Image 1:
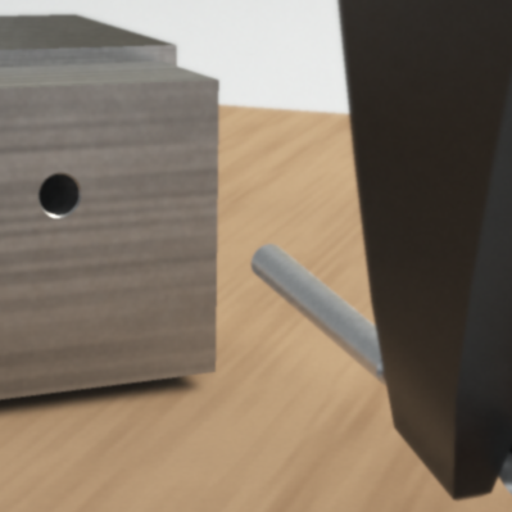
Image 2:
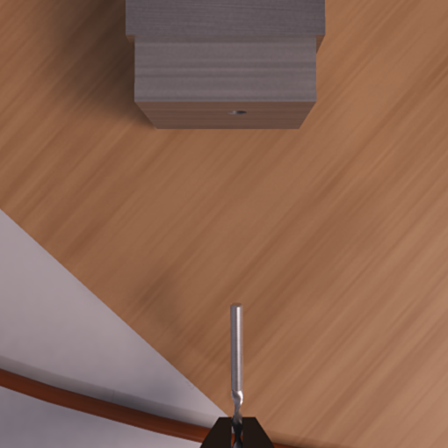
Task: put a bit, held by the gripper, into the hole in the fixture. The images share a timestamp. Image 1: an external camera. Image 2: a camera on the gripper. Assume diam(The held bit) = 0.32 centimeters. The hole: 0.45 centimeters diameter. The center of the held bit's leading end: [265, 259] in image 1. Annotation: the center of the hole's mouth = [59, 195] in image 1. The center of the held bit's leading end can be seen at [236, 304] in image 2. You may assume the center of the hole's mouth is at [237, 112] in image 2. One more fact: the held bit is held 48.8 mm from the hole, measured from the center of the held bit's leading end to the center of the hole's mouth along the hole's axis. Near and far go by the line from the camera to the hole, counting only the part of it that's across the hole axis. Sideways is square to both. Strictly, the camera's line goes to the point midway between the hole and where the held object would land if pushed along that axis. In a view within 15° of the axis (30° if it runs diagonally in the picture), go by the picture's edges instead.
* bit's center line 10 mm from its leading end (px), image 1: [320, 305]
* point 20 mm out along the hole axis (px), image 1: [134, 233]
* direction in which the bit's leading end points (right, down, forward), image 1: [-0.52, -0.41, 0.75]
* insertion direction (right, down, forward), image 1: [-0.53, -0.25, 0.81]
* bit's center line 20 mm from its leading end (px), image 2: [237, 379]
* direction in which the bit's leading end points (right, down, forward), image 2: [-0.01, -0.99, -0.14]
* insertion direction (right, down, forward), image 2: [0.00, -1.00, 0.03]
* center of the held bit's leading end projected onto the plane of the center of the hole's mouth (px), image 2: [236, 109]
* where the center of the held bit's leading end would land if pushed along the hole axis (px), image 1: [57, 160]
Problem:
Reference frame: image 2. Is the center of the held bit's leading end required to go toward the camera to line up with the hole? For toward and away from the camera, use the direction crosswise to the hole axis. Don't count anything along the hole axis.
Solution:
no
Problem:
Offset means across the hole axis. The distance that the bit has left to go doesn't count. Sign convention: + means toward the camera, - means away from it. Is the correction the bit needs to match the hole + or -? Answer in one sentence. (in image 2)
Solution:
The correction is -.
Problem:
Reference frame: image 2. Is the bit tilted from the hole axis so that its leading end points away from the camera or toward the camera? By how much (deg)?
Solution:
10 deg toward
